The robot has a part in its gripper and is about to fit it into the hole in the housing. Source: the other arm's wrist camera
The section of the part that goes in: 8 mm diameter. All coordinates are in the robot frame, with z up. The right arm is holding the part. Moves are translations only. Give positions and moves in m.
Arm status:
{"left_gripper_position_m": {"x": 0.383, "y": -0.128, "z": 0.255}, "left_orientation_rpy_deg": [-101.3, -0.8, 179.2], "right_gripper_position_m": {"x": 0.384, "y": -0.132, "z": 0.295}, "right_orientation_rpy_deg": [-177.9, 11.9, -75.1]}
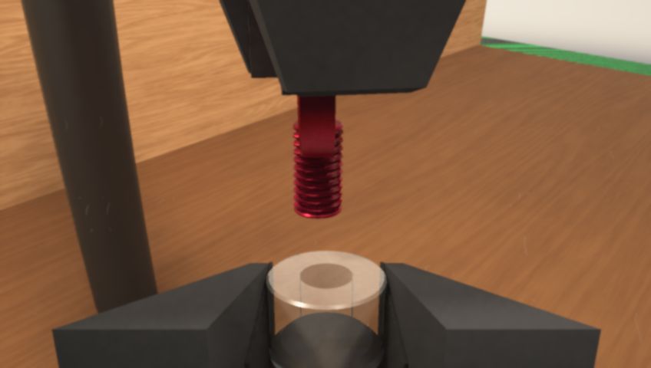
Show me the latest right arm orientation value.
[-177.9, 11.9, -75.1]
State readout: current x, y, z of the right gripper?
{"x": 0.384, "y": -0.132, "z": 0.295}
